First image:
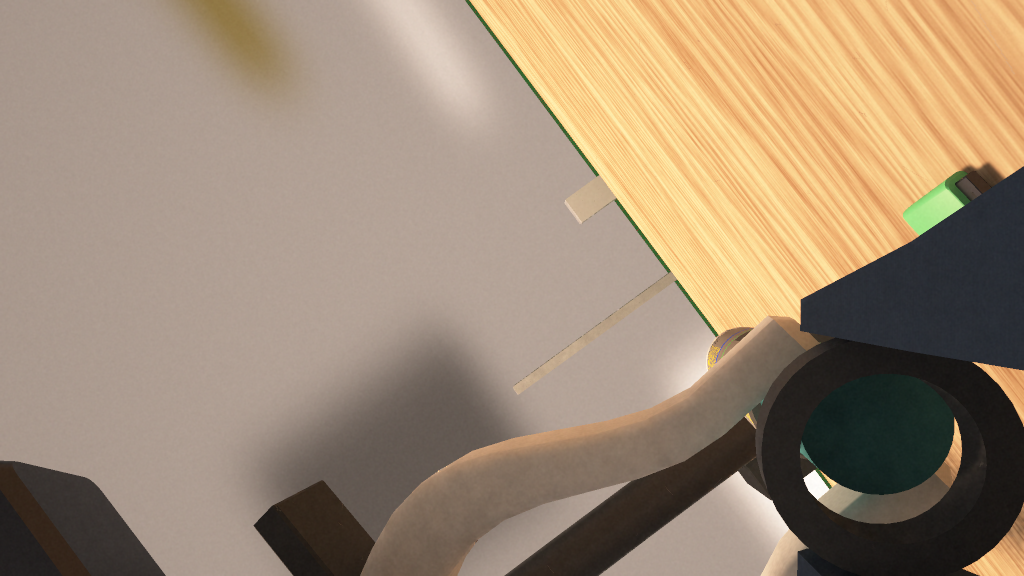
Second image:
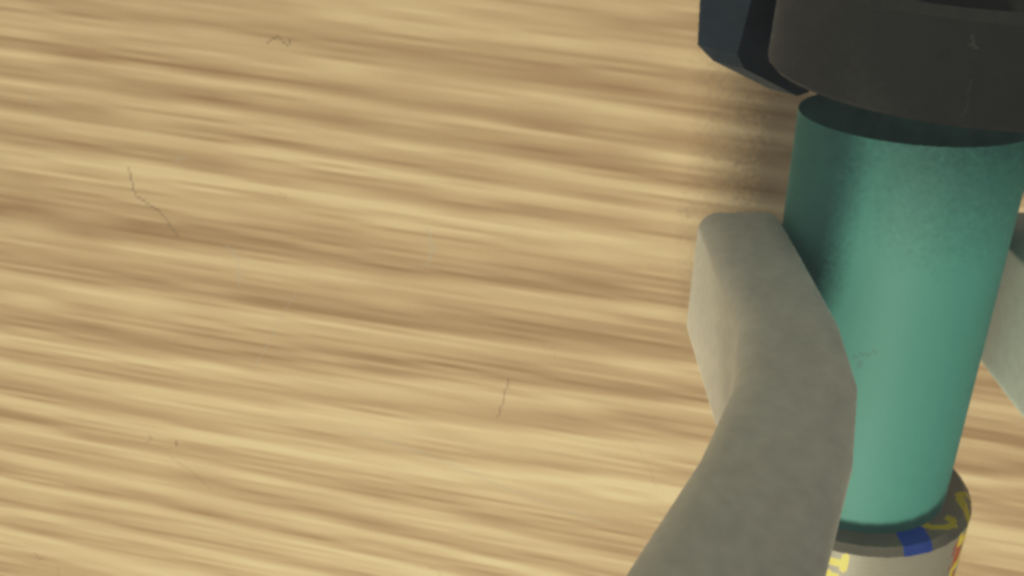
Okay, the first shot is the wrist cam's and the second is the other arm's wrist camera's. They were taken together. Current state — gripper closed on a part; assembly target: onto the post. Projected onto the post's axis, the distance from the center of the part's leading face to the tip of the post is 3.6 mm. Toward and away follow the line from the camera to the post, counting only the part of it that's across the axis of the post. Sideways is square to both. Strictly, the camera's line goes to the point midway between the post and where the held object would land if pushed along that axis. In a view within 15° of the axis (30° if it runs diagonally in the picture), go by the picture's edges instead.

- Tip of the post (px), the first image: (874, 421)
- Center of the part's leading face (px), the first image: (874, 445)
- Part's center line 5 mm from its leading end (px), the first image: (886, 455)
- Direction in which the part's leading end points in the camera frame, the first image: [0.22, -0.01, 0.97]
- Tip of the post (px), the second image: (913, 114)
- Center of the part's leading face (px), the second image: (947, 75)
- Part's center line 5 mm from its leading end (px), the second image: (965, 6)
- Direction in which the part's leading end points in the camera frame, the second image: [-0.03, 0.88, 0.48]
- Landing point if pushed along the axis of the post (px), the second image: (937, 123)
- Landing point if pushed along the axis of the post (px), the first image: (865, 440)

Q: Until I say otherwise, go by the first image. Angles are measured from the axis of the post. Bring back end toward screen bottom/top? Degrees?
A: Toward screen top, 3.6°

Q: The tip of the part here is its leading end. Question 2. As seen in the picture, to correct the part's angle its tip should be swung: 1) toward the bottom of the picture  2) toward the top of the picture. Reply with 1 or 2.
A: 1

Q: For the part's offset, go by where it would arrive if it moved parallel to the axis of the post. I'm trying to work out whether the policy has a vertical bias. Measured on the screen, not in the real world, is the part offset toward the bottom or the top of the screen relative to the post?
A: Bottom

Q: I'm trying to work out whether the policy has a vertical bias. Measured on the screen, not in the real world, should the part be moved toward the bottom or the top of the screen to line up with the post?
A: Top

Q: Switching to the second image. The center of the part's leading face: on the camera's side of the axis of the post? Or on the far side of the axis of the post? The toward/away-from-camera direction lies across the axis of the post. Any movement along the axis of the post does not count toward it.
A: Camera's side
